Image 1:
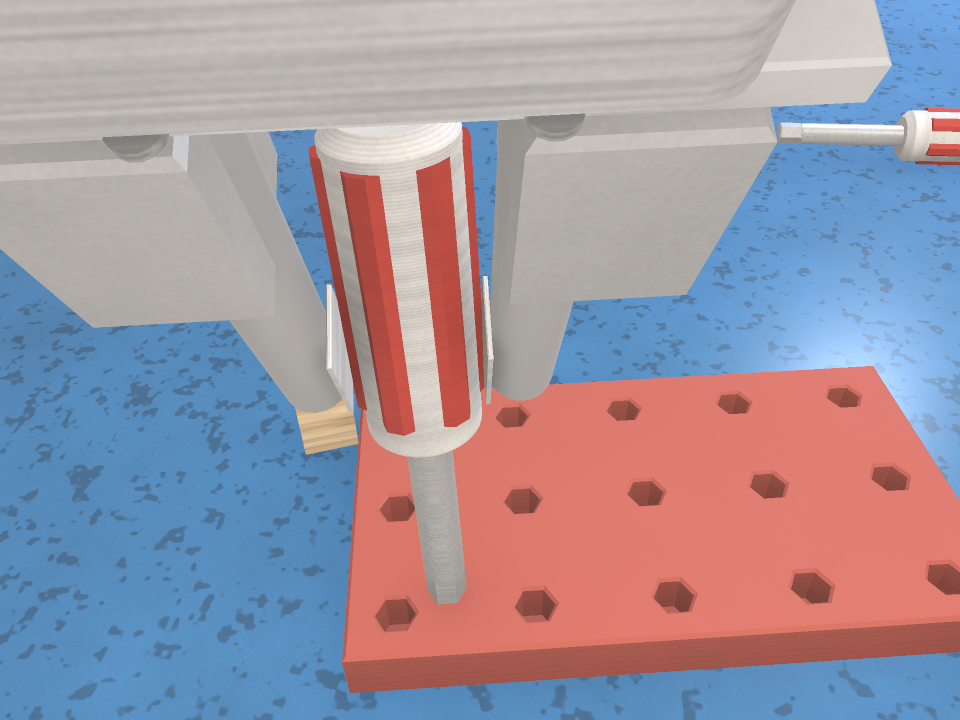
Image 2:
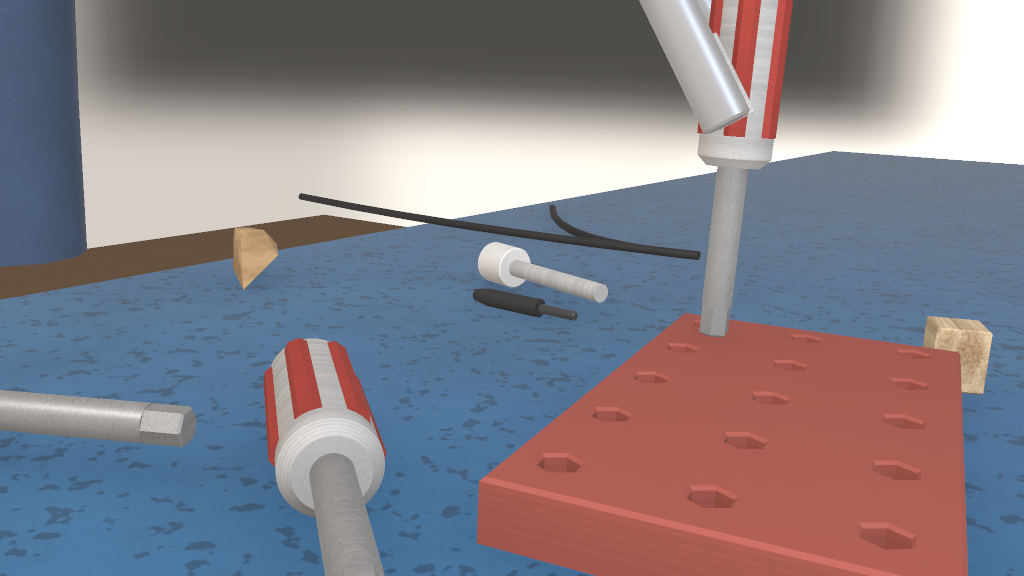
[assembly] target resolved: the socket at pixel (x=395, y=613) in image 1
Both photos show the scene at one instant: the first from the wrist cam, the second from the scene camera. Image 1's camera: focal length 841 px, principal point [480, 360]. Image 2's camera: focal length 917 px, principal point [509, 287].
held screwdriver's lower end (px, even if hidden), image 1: [447, 590]
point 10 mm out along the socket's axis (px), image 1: [391, 589]
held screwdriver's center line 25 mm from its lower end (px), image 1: [439, 526]
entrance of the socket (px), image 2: [706, 324]
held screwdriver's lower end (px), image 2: [713, 334]
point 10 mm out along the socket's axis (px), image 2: [709, 296]
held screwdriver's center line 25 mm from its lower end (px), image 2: [721, 262]
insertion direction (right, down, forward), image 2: [-0.04, 0.97, 0.22]
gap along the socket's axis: 0 mm
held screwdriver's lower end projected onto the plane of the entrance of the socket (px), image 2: [713, 334]
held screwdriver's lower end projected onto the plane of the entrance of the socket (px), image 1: [447, 591]
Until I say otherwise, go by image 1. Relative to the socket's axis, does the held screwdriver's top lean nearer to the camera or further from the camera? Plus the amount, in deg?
further, 1°
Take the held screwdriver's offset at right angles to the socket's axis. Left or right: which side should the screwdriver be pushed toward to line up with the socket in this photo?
left
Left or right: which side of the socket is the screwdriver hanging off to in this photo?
right
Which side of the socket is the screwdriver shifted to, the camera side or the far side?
The far side, 4 mm.
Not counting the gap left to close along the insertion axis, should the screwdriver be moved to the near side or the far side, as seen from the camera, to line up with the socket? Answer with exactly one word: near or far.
near
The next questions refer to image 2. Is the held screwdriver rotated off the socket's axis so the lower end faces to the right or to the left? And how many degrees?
left, 1°
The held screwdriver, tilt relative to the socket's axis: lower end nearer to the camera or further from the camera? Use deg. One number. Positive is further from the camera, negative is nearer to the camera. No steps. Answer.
-1
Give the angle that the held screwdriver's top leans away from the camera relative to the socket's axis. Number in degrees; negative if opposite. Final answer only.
1
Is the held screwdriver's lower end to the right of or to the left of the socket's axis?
right
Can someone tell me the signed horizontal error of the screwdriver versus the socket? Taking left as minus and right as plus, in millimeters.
+2 mm
